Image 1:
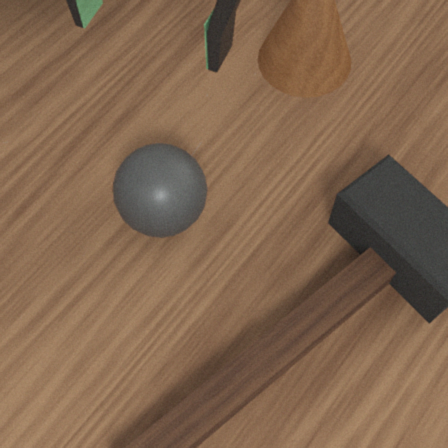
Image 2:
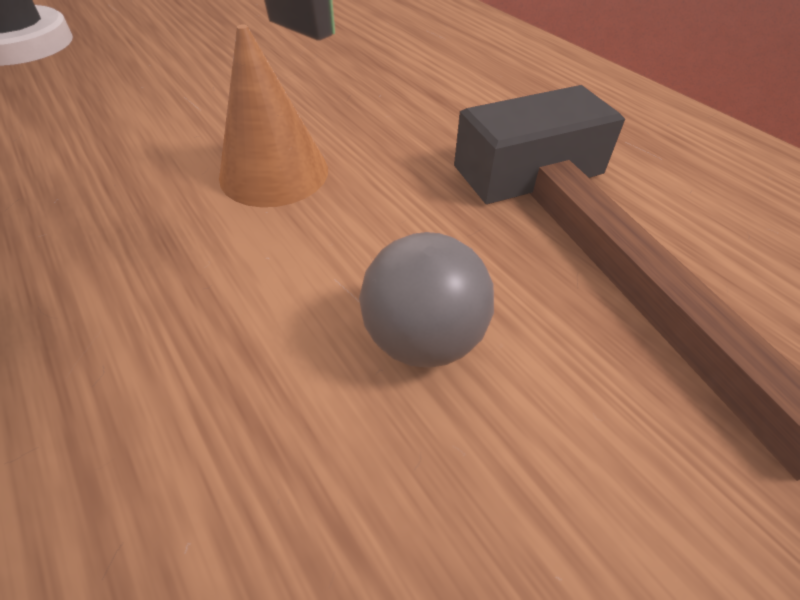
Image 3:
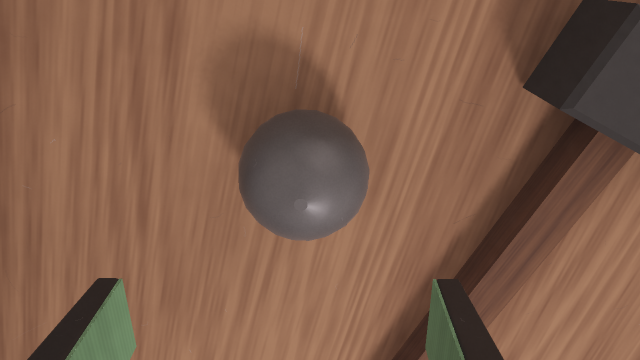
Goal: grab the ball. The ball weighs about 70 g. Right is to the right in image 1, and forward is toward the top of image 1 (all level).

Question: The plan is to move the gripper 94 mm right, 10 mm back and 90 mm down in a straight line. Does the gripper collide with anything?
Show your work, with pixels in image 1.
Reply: Path of the gripper's tip: [152, 35] to [322, 153]
Height above the table: 150 mm to 60 mm
Nothing is in the way.
Answer: No.
